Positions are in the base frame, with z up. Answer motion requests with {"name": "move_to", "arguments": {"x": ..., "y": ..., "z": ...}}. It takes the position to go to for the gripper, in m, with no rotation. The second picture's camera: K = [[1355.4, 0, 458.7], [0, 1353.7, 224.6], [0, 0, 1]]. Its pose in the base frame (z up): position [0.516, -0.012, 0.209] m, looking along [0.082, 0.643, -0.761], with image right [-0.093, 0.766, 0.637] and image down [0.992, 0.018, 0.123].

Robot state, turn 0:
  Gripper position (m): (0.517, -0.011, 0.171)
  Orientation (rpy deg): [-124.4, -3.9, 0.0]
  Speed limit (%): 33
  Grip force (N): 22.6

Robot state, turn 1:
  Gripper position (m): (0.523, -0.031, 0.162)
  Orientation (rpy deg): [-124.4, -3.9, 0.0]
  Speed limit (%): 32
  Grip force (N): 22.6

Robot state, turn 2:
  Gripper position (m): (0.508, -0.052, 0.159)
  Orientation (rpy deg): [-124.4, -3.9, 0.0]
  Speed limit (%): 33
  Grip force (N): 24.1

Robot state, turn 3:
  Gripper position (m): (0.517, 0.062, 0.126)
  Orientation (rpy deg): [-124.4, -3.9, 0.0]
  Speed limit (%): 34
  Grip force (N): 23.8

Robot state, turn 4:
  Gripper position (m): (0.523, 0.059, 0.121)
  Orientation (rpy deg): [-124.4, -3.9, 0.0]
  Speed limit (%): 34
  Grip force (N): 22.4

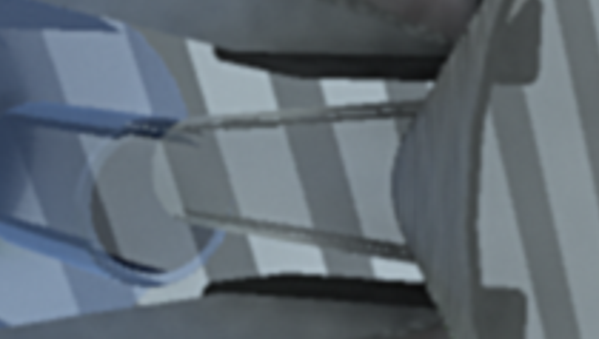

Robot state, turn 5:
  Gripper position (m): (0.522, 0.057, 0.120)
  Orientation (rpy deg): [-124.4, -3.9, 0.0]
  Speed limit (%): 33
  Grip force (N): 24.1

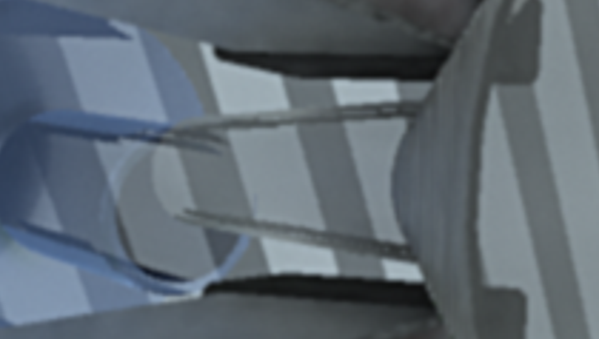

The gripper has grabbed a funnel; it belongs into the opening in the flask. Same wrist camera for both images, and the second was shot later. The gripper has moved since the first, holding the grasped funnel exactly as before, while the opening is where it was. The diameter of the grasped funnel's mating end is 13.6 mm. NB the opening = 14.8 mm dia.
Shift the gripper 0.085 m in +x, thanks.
{"name": "move_to", "arguments": {"x": 0.607, "y": 0.057, "z": 0.120}}
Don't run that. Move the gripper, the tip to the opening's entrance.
{"name": "move_to", "arguments": {"x": 0.527, "y": 0.057, "z": 0.117}}
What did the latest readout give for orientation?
[-124.4, -3.9, 0.0]
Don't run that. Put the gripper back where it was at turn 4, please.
{"name": "move_to", "arguments": {"x": 0.523, "y": 0.059, "z": 0.121}}
